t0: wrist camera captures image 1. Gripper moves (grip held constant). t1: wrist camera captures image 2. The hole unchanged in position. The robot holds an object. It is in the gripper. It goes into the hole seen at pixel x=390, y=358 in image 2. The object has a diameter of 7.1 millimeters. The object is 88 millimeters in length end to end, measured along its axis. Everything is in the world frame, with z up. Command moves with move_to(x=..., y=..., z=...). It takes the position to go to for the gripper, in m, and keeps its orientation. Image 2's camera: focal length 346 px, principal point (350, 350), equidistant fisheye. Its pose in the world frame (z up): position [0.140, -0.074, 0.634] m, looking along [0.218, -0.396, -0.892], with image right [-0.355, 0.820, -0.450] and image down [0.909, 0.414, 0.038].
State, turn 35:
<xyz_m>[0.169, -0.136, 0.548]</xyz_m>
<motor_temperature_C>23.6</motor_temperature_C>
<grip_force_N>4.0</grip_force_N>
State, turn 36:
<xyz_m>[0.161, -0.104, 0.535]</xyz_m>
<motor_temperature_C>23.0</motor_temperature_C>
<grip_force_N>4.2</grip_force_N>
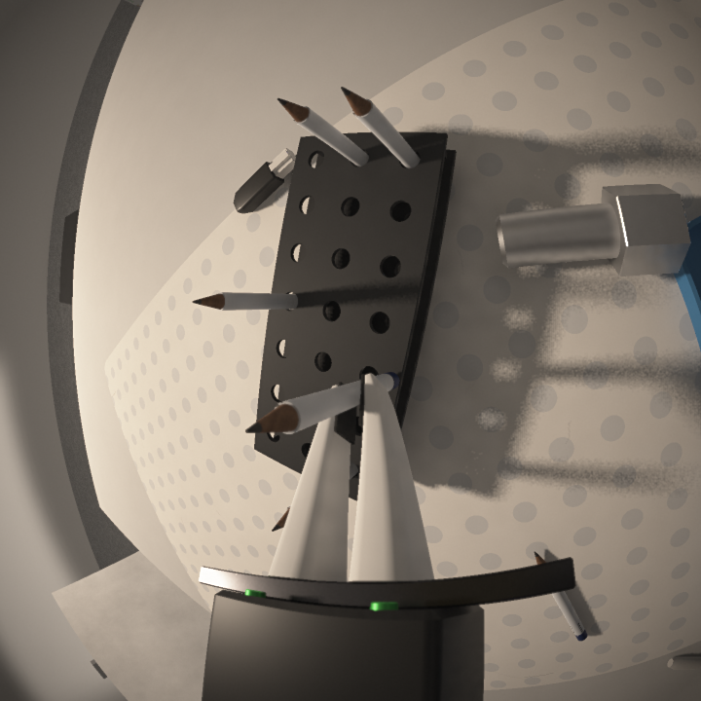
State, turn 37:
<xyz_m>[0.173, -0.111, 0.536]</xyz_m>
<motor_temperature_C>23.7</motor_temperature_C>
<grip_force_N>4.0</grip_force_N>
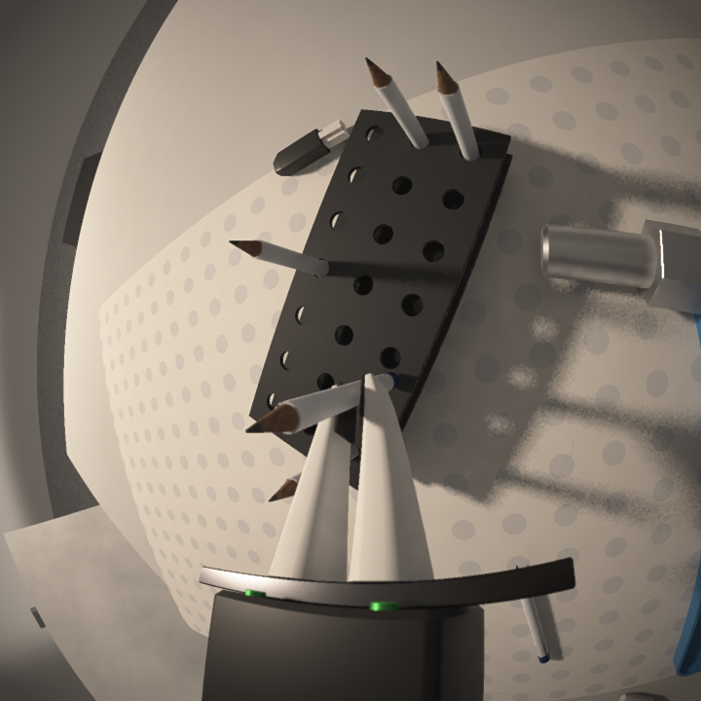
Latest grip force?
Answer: 4.0 N
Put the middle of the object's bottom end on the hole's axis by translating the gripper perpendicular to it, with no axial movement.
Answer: move_to(x=0.165, y=-0.116, z=0.536)
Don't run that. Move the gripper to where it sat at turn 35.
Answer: move_to(x=0.169, y=-0.136, z=0.548)
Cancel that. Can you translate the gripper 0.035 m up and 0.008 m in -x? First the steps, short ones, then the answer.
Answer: Now at [0.173, -0.111, 0.536]
Move by [-0.008, 0.000, 0.035]
x: 0.173 - 0.008 = 0.165
y: -0.111 + 0.000 = -0.111
z: 0.536 + 0.035 = 0.571
So: move_to(x=0.165, y=-0.111, z=0.571)
